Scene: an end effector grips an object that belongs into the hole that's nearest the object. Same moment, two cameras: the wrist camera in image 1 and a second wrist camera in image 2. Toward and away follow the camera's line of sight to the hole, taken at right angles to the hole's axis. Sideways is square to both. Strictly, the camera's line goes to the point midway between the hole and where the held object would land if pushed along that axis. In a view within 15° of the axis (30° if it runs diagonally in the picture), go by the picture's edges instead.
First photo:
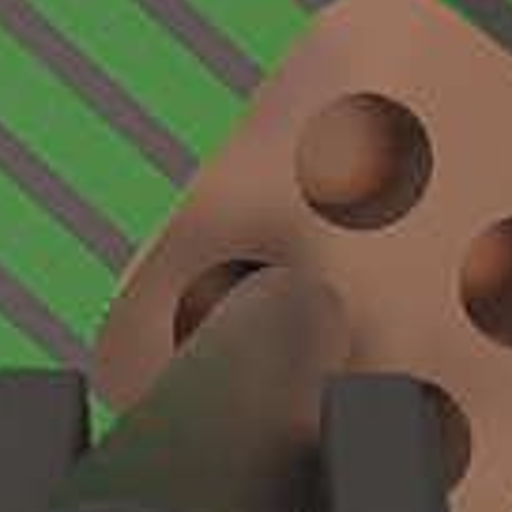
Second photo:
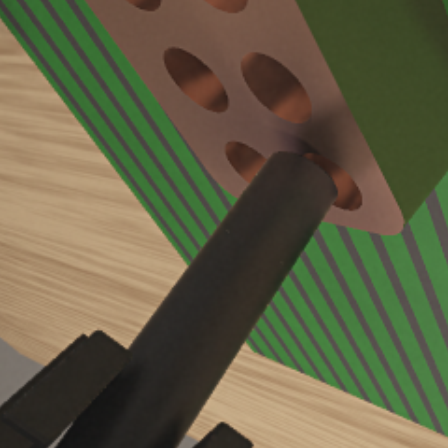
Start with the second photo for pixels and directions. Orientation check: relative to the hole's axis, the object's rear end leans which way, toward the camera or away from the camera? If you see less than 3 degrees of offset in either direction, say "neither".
neither
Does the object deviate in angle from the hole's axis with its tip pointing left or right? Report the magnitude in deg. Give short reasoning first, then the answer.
Tip at (305, 175)
50 mm back along its center line: (163, 381)
If it were straight, that would be at (128, 359)
The difference has a component of 41.5 px right
At about 5.77 px/mm, that's 41.5 / 5.77 = 7.2 mm
Its rear end leans asin(7.2 / 50) = 8° that way, so its tip points left
Answer: 8 degrees left
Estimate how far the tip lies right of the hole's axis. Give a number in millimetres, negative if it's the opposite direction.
-5.1
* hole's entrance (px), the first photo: (241, 327)
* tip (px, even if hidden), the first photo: (283, 333)
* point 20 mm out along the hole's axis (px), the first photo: (245, 360)
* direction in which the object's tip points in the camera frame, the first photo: [0.13, -0.11, 0.99]
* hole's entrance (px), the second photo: (330, 182)
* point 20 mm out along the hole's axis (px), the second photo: (271, 246)
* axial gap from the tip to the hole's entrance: 2.7 mm
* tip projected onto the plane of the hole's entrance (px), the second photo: (312, 167)
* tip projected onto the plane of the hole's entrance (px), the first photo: (282, 329)
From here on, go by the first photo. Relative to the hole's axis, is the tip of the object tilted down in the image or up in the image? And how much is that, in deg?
0 degrees
